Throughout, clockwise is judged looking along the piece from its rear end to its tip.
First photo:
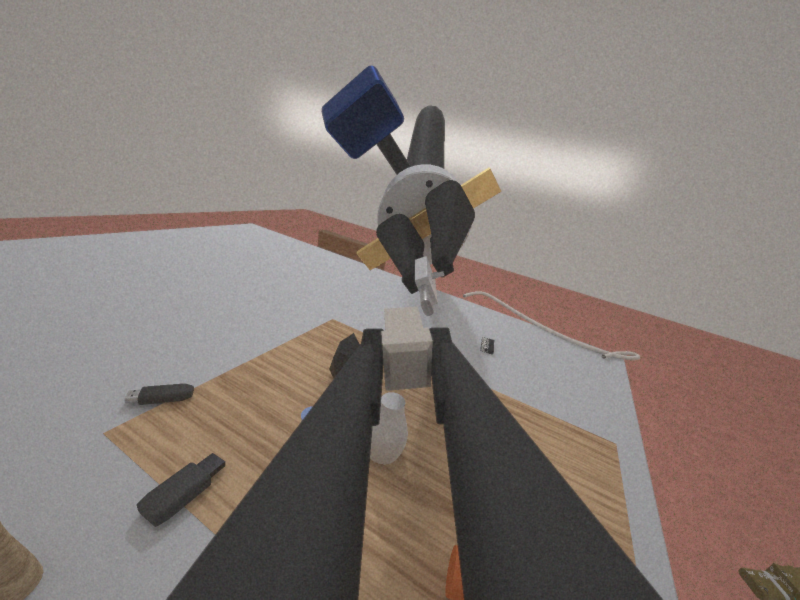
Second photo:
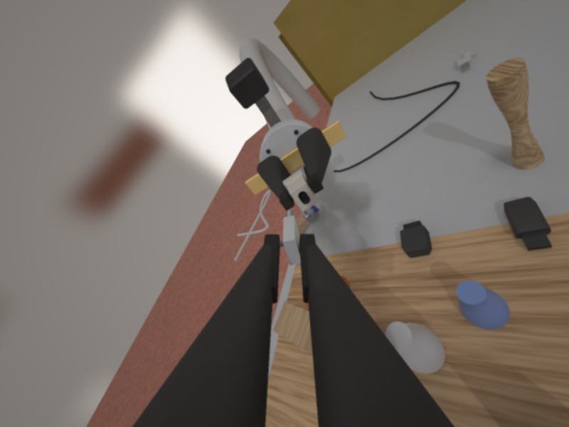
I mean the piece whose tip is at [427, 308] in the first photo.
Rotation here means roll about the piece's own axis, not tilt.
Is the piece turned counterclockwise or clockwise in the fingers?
counterclockwise
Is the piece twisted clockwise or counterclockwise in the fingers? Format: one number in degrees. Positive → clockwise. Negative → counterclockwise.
-13
